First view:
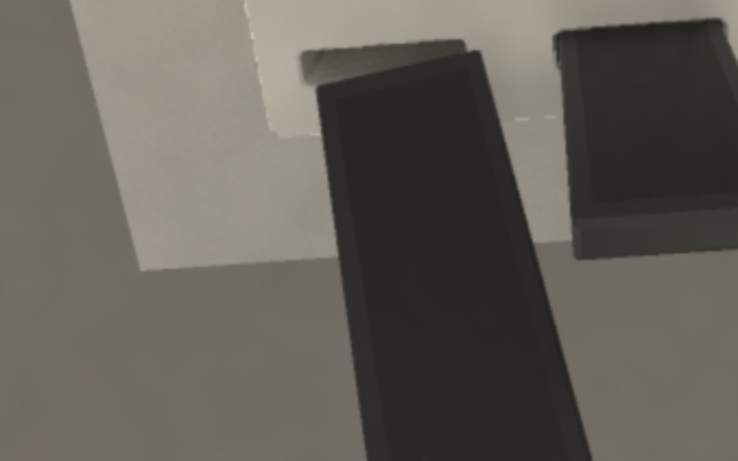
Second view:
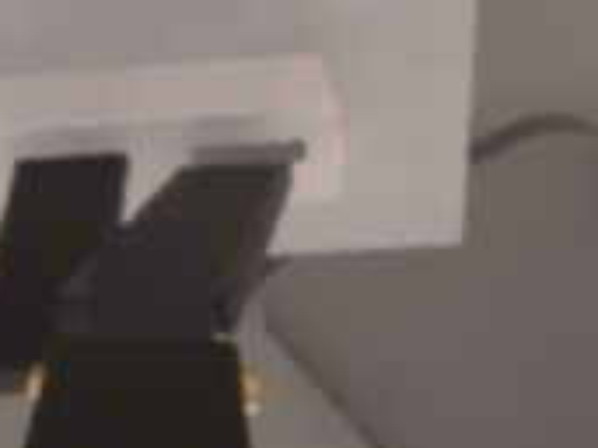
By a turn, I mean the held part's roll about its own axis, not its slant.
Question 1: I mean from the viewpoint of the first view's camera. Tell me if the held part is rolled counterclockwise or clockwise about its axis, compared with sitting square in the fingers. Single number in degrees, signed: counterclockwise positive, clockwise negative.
11

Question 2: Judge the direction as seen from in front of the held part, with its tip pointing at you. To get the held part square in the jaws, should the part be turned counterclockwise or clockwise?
counterclockwise

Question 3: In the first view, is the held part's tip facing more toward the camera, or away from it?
away

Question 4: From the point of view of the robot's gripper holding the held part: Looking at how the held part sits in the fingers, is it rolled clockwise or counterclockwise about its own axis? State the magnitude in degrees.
counterclockwise, 11°

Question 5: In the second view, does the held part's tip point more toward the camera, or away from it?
away
